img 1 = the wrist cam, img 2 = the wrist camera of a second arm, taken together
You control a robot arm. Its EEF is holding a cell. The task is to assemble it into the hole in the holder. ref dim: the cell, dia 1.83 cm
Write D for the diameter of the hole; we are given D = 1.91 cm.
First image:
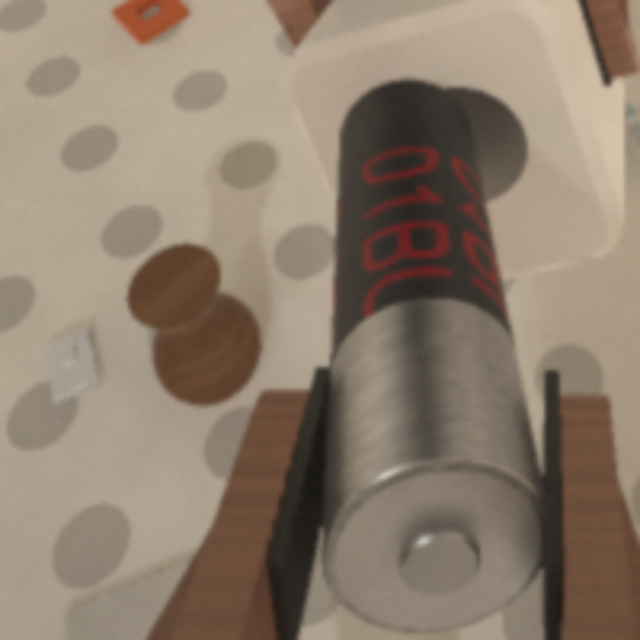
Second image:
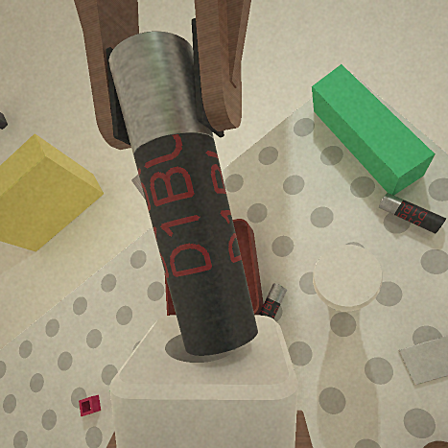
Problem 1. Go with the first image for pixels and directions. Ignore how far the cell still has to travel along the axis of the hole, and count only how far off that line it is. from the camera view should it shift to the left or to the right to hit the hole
to the right
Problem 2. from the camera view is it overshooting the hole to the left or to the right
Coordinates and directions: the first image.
to the left
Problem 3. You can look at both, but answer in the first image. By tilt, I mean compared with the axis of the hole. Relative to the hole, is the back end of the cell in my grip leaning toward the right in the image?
Yes
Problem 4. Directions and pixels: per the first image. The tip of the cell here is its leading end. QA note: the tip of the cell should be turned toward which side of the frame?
Right
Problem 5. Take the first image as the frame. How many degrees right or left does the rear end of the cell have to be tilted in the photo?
14° left.
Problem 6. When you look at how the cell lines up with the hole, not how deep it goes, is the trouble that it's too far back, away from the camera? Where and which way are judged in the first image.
No
